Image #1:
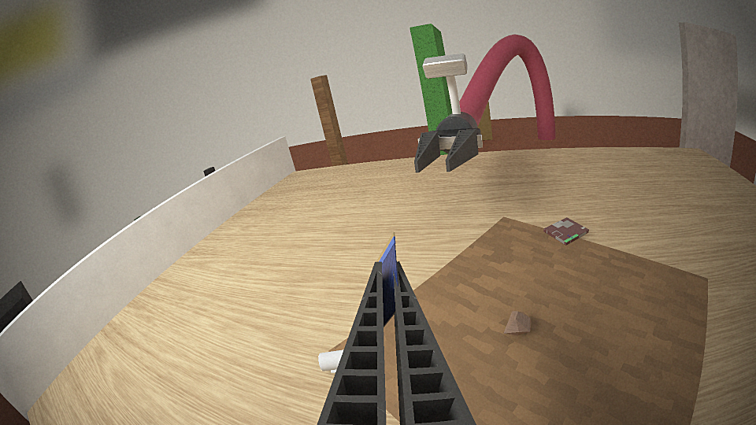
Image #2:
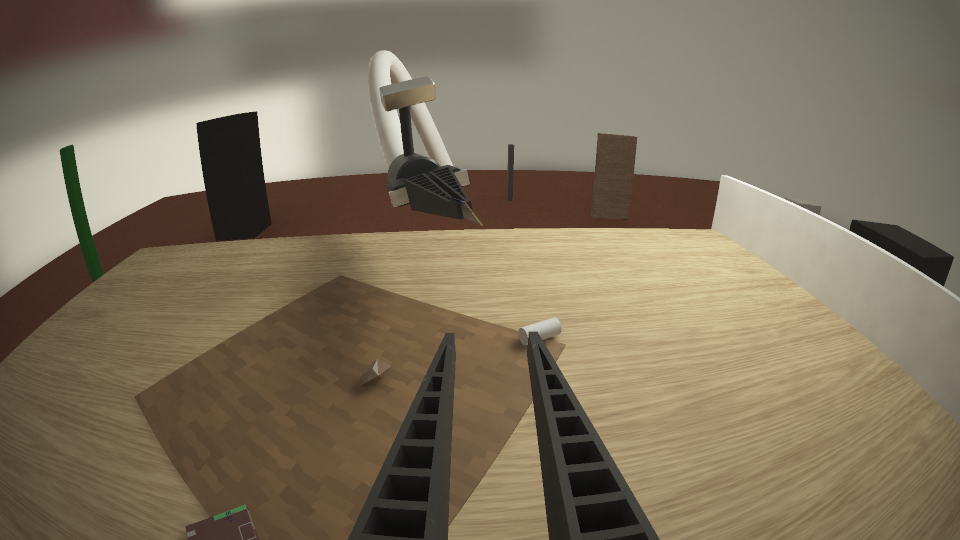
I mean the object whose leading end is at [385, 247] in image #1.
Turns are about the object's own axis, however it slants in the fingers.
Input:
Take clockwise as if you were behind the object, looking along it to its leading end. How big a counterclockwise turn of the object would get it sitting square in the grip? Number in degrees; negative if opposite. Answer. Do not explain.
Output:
23.5
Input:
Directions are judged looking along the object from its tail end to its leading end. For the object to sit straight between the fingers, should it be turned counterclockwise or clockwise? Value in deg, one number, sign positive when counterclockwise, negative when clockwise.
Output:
23.5
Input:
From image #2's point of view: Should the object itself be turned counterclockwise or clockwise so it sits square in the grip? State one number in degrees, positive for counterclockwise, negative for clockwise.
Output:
-23.5
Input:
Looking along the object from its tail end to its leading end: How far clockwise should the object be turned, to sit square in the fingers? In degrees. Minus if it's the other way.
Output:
-23.5
